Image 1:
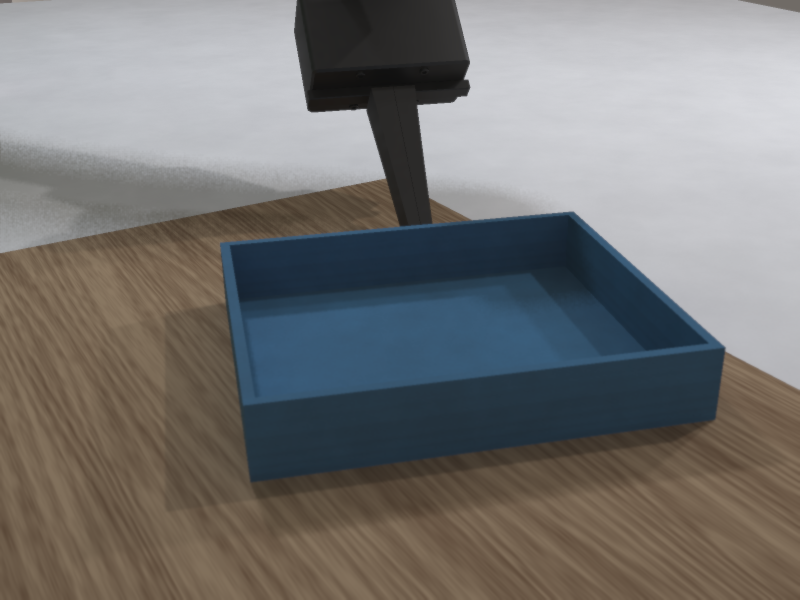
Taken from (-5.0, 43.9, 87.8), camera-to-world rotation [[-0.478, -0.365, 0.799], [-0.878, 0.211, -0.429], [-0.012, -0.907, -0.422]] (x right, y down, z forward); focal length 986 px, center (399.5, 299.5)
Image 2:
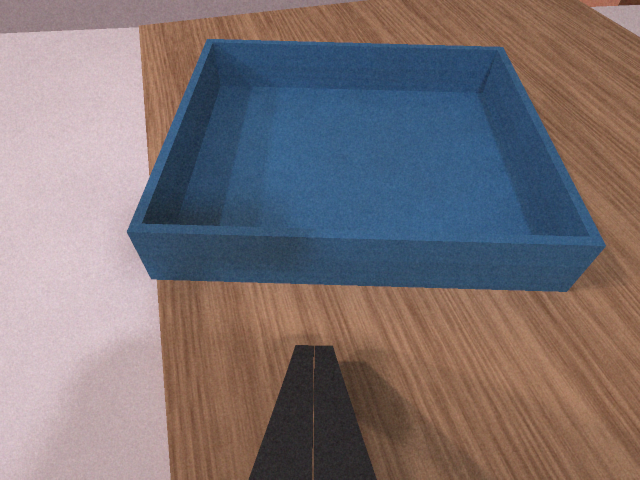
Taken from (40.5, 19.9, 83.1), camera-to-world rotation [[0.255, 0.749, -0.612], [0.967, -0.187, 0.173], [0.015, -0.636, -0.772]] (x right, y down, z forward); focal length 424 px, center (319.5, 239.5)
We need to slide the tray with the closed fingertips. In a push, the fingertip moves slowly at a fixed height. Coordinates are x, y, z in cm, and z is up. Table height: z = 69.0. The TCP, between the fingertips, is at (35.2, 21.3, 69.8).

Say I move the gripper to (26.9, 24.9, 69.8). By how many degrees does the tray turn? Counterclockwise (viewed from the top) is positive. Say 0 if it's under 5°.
0

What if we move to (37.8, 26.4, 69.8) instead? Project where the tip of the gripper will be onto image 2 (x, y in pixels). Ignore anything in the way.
(496, 407)

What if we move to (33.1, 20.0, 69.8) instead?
(263, 321)
